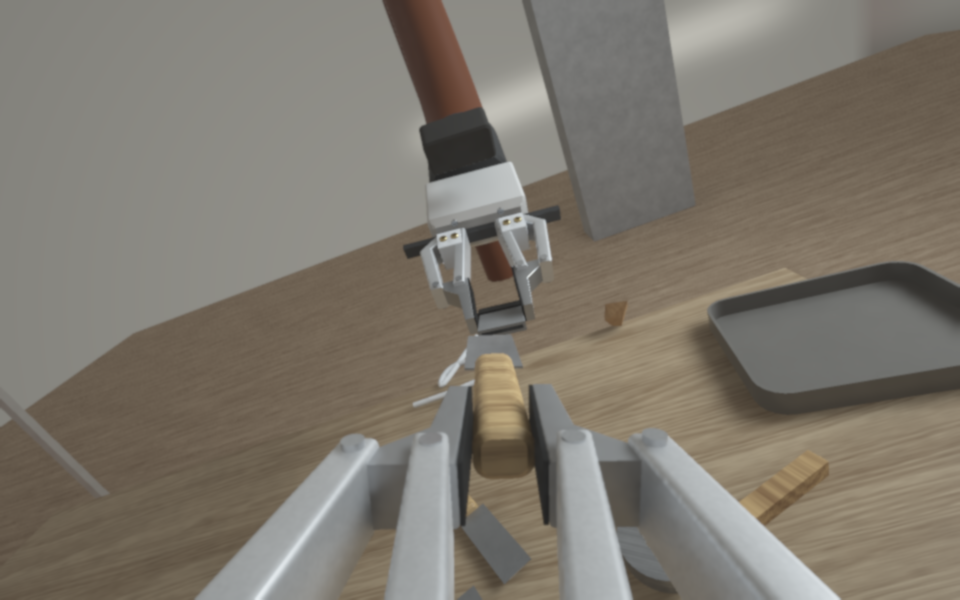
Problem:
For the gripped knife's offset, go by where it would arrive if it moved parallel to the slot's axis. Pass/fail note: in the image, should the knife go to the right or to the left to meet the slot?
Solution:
To the right
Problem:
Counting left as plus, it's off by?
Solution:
7 mm
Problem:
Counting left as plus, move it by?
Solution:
-7 mm
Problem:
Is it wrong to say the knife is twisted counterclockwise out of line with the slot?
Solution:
Yes
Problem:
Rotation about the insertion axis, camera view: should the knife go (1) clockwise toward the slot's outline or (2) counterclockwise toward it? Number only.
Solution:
2
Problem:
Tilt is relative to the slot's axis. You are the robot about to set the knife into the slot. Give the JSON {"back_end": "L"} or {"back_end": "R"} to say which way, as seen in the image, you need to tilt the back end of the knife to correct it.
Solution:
{"back_end": "L"}
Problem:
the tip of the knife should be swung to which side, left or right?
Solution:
right
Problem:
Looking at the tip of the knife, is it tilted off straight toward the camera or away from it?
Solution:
Away
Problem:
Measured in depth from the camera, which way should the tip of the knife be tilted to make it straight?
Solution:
Toward the camera
